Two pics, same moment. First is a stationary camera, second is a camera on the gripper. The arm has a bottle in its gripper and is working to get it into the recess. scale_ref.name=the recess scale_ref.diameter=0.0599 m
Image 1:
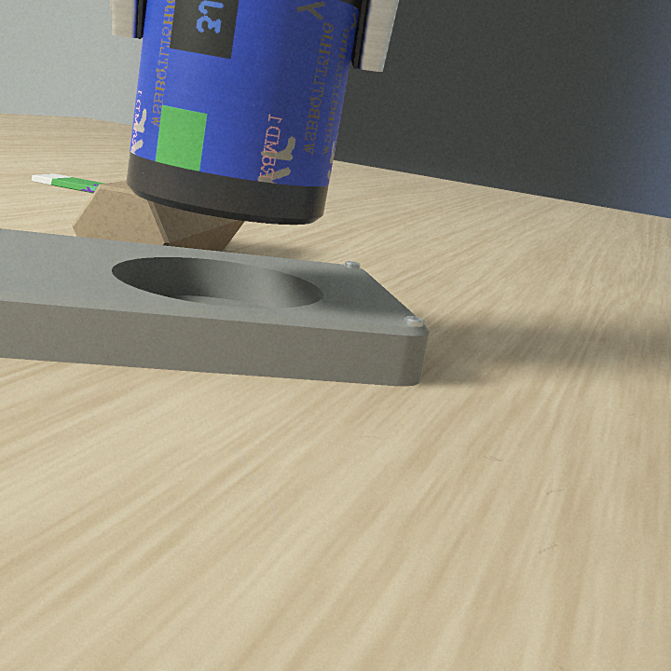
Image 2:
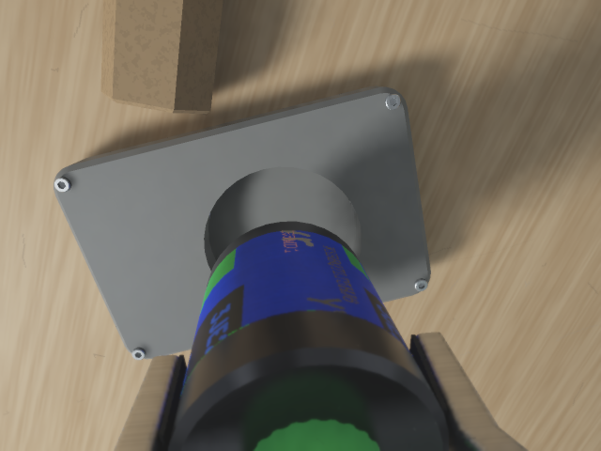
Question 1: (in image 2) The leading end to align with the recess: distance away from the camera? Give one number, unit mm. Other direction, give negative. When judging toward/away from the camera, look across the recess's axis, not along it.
-9

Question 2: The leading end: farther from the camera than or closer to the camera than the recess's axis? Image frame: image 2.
Farther

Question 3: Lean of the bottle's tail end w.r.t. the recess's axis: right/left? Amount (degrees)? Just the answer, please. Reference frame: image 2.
2 deg right

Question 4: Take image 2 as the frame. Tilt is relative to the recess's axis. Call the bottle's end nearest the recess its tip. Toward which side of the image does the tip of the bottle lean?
Left
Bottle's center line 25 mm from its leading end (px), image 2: (293, 337)
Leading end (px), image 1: (225, 204)
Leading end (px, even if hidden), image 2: (287, 293)
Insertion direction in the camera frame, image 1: [-0.14, 0.96, 0.25]
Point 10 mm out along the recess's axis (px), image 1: (223, 246)
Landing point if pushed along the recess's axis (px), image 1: (216, 286)
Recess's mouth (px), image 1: (219, 280)
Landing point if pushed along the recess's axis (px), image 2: (285, 265)
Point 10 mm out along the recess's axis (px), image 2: (284, 255)
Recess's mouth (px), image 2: (283, 244)
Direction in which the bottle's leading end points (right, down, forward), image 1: [-0.17, 0.95, 0.25]
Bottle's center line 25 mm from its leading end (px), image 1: (239, 110)
